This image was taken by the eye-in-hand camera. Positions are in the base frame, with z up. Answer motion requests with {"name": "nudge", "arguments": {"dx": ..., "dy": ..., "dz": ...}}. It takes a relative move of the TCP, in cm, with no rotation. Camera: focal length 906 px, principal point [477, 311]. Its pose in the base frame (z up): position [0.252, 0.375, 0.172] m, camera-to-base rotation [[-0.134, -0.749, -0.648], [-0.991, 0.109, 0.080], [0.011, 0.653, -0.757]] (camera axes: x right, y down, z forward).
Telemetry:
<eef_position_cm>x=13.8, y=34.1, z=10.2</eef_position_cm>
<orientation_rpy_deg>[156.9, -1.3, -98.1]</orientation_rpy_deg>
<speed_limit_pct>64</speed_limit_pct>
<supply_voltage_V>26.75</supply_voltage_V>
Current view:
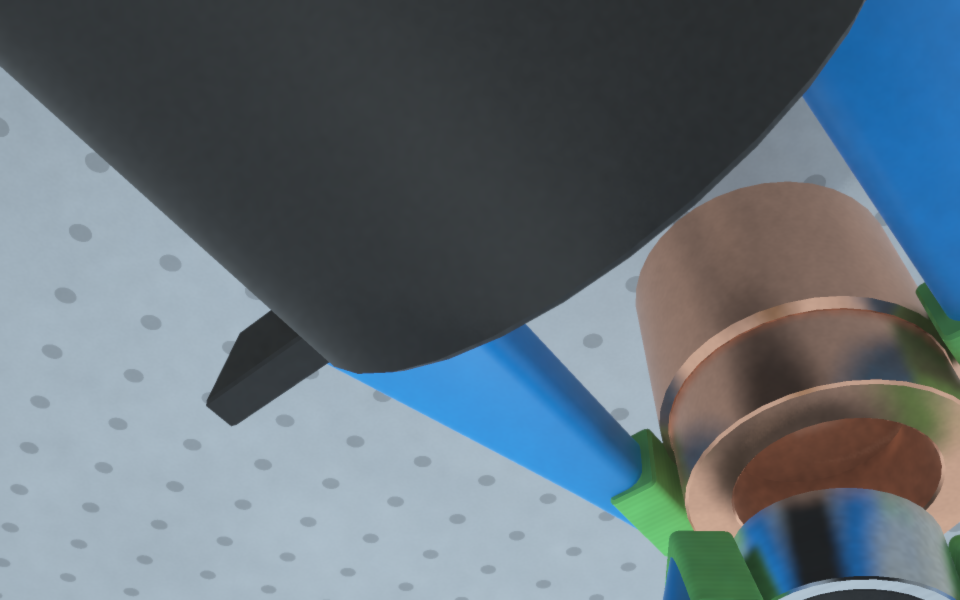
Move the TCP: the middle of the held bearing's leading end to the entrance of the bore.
{"name": "nudge", "arguments": {"dx": 0.3, "dy": -0.3, "dz": -0.9}}
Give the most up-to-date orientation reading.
[156.9, -1.3, -98.1]
